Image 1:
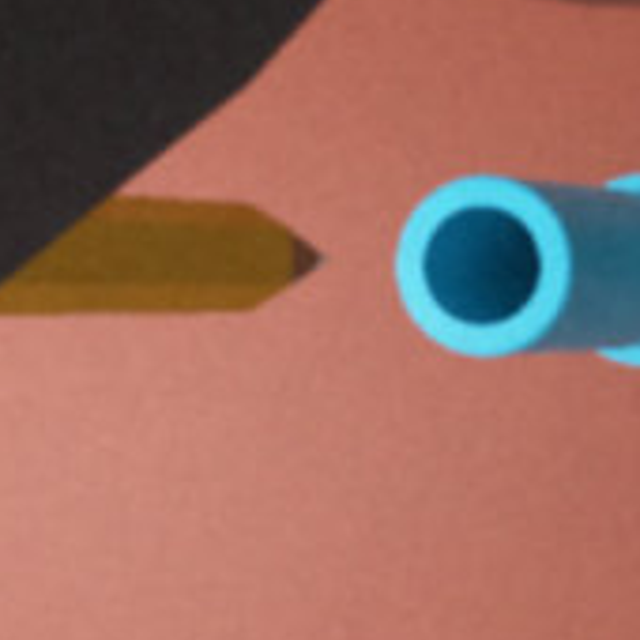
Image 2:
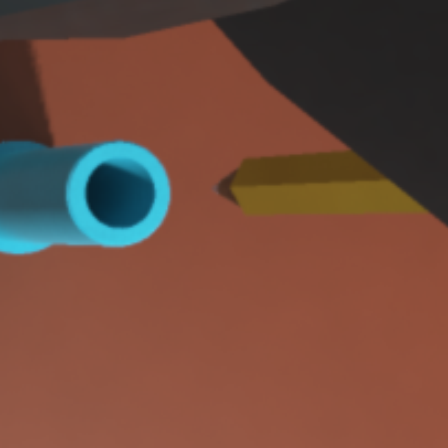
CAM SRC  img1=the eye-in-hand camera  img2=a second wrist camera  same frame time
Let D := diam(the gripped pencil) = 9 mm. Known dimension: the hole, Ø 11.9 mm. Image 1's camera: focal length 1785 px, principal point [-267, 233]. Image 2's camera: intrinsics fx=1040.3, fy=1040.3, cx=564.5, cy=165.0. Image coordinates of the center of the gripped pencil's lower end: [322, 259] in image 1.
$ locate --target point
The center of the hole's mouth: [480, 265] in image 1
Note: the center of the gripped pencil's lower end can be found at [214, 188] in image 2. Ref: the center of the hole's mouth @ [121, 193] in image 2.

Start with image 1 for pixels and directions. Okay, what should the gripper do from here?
It's lined up and straight, so guide it straight in.
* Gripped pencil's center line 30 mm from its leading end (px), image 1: [113, 254]
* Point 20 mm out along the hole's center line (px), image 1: [377, 262]
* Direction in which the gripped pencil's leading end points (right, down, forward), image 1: [0.74, 0.02, 0.67]
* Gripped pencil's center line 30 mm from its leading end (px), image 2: [339, 182]
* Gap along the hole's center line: 29.6 mm
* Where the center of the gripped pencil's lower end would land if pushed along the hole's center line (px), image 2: [120, 192]
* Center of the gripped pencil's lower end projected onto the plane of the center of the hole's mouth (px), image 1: [481, 264]
